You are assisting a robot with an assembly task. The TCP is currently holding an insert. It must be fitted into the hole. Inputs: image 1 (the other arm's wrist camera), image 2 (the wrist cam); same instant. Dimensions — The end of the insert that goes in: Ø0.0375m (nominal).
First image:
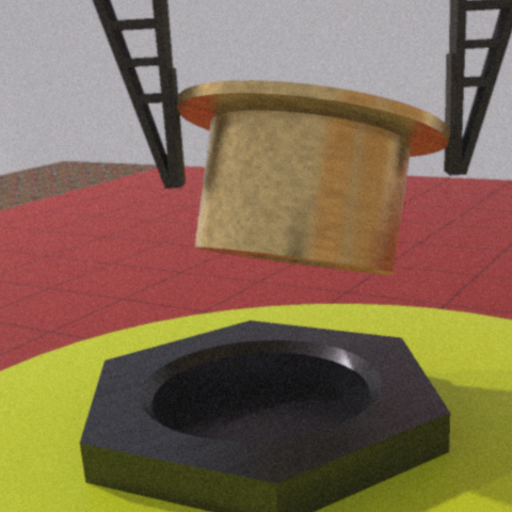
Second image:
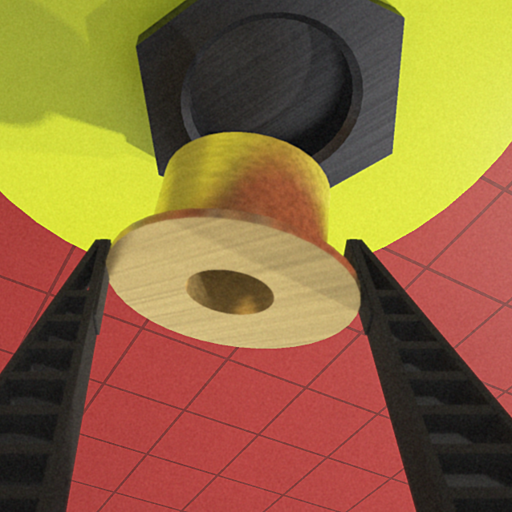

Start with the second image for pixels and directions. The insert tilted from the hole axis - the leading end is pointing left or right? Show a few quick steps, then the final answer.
Leading end at (245, 190)
20 mm back along its center line: (233, 265)
If it were straight, that would be at (252, 246)
The difference has a component of 22.5 px left
At about 4.93 px/mm, that's 22.5 / 4.93 = 4.6 mm
Its tail end leans asin(4.6 / 20) = 13° that way, so its leading end points right
Final answer: right
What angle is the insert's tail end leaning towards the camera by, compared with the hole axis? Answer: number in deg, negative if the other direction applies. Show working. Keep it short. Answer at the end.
Leading end at (245, 190)
20 mm back along its center line: (233, 265)
If it were straight, that would be at (252, 246)
The difference has a component of 19.9 px away from the camera
At about 3.79 px/mm, that's 19.9 / 3.79 = 5.3 mm
Its tail end leans asin(5.3 / 20) = 15° that way, so its leading end points towards the camera
Final answer: -15
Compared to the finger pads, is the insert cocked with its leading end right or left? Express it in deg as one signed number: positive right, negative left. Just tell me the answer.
10
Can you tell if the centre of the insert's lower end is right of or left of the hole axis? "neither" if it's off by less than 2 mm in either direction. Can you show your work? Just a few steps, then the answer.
Leading end at (245, 190), hole at (271, 103)
Gap along the axis ≈ 19.4 mm
Pushed straight in, it lands at (240, 148)
Its miss has a component of 37.6 px left
Scale that way ≈ 4.05 px/mm
Offset = 37.6 / 4.05 = 9.3 mm
Final answer: left
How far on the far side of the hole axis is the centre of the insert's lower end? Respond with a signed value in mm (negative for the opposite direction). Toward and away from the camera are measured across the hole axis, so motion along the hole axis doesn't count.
11.0
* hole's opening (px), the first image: (260, 383)
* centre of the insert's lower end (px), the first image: (293, 261)
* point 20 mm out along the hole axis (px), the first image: (253, 279)
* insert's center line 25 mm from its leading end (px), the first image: (311, 127)
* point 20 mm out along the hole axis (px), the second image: (280, 143)
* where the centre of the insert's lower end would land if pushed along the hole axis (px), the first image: (297, 356)
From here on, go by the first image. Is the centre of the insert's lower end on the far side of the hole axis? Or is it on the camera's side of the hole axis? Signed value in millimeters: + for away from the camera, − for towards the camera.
12.3
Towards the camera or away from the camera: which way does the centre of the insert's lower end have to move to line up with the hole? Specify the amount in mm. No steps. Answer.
towards, 12.3 mm
